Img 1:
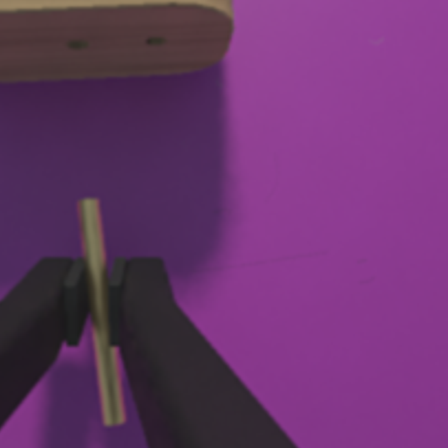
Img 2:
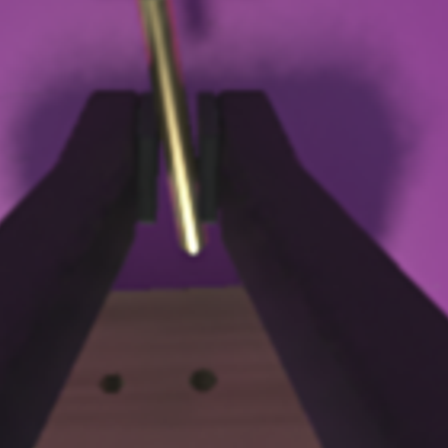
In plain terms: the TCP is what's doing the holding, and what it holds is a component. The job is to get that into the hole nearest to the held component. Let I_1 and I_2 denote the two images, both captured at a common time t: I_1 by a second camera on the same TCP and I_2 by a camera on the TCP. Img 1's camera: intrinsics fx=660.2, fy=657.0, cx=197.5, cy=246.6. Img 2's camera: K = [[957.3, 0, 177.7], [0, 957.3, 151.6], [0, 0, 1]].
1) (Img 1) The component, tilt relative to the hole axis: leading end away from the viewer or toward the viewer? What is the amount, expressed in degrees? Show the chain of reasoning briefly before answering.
If it were straight, the component would be seen about 82° from end-on
It's seen about 81° from end-on
Its tail end leans 82 - 81 = 1° toward the viewer, so its leading end points away from the viewer
Answer: away, 1 degree
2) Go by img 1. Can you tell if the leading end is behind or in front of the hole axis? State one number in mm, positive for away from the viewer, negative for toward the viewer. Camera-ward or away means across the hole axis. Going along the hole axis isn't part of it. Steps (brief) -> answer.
Img 1: leading end at (87, 200), hole at (77, 44)
Img 2: leading end at (193, 241), hole at (203, 380)
Let g be the gap along the axis, d the offset away from img 1's camera, and s the offset to the right in img 1
s ≈ 0.2 mm
In img 1 it looks 28.9 mm out along the axis: 0.93 g + 0.36 d = 28.9
In img 2 it looks 19.8 mm out along the axis: 0.59 g + 0.8 d + 0.12 s = 19.8
Solving: g = 30.1 mm, d = 2.5 mm
Answer: 2.5
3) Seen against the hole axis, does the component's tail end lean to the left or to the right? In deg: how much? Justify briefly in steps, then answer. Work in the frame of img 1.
Leading end at (87, 200)
30 mm back along its center line: (106, 355)
If it were straight, that would be at (96, 356)
The difference has a component of 9.9 px to the right
At about 5.33 px/mm, that's 9.9 / 5.33 = 1.9 mm
Its tail end leans asin(1.9 / 30) = 4° that way, so its leading end points to the left
Answer: right, 4 degrees
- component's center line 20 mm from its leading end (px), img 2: (176, 137)
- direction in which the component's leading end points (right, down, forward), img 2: [0.12, 0.75, 0.65]
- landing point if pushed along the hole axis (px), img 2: (203, 366)
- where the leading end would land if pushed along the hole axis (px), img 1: (79, 49)
